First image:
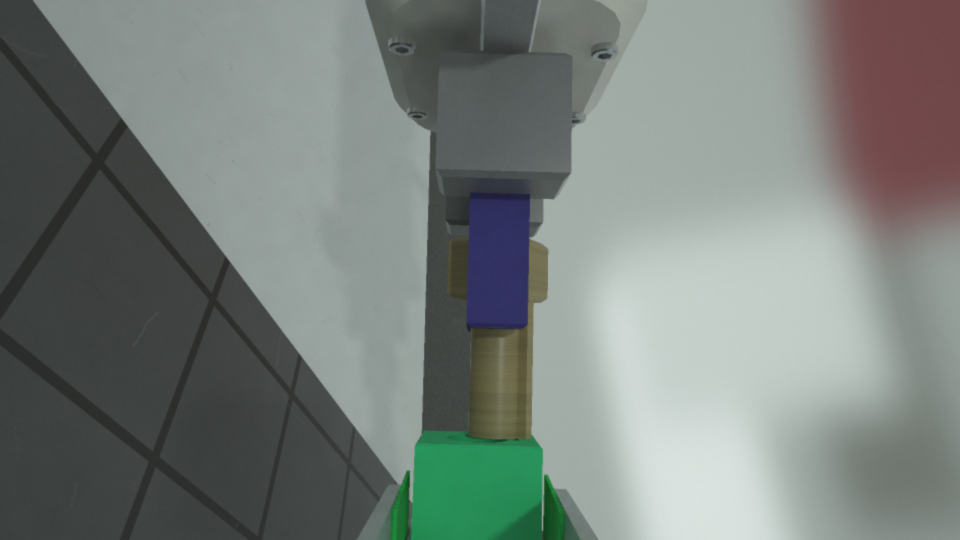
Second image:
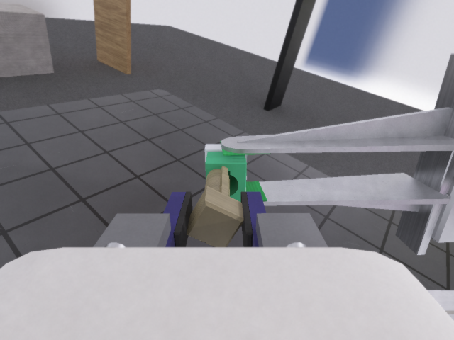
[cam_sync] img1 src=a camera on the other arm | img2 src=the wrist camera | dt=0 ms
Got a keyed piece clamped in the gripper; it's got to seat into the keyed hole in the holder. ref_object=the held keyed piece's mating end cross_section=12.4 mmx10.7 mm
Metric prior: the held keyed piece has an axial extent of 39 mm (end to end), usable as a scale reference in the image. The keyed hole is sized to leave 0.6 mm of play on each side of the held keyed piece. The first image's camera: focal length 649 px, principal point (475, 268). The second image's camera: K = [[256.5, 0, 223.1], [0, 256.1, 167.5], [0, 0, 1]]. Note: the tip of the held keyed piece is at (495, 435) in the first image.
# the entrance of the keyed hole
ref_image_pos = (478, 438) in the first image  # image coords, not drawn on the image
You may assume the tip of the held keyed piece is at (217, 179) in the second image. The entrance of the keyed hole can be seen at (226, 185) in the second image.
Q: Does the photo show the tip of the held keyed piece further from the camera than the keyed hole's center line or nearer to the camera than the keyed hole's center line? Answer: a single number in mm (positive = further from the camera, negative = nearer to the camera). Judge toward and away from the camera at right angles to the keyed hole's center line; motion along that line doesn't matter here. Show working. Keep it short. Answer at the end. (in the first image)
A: The first image: tip at (495, 435), keyed hole at (478, 438)
The second image: tip at (217, 179), keyed hole at (226, 185)
Let g be the gap along the axis, d the offset away from the first image's camera, and s the offset to the right in the first image
s ≈ 3.3 mm
In the first image it looks 0.6 mm out along the axis: 0.99 g + 0.13 d = 0.6
In the second image it looks -3.8 mm across the axis (right is positive): -1.0 d + 0.03 s = -3.8
Solving: g = 0.1 mm, d = 3.9 mm
Answer: 3.9
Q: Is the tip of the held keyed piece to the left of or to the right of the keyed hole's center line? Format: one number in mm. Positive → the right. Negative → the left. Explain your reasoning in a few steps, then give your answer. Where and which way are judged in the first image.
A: Tip at (495, 435), keyed hole at (478, 438)
Gap along the axis ≈ 0.1 mm
Pushed straight in, it lands at (495, 435)
Its miss has a component of 17.1 px to the right
Scale that way ≈ 5.2 px/mm
Offset = 17.1 / 5.2 = 3.3 mm
Answer: 3.3
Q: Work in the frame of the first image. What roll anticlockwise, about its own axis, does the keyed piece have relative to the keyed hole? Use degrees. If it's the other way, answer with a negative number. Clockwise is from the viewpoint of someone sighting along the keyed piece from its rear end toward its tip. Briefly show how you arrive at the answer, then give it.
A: Across its tip, its midline runs from (467, 432) to (524, 438)
Matched to the keyed hole, that would run from (463, 434) to (527, 436)
So it's rolled about 29° clockwise
Answer: -29
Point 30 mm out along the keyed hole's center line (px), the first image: (482, 280)
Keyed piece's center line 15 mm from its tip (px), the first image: (497, 357)
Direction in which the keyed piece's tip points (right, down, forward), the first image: [-0.03, 0.99, -0.12]
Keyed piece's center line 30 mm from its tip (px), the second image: (215, 214)
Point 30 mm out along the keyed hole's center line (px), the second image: (226, 221)
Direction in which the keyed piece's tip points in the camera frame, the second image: [0.01, -0.38, 0.92]
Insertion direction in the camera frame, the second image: [0.01, -0.38, 0.92]
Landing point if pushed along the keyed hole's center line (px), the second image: (217, 179)
